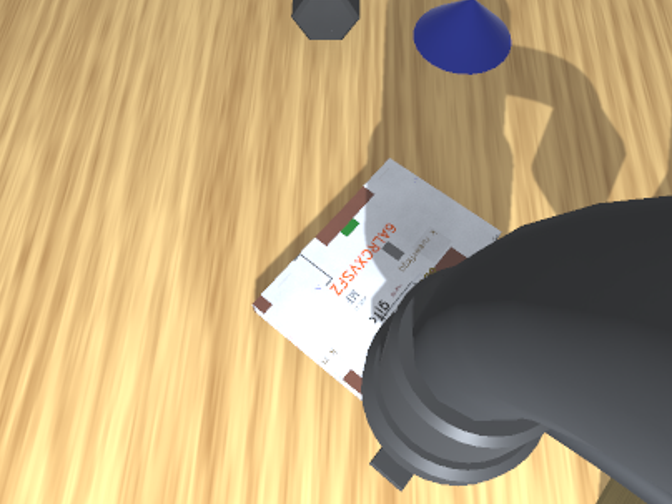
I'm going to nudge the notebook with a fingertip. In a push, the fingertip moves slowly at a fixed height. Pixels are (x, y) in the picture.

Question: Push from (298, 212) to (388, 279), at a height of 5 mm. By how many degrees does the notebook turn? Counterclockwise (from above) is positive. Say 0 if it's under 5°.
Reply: 0
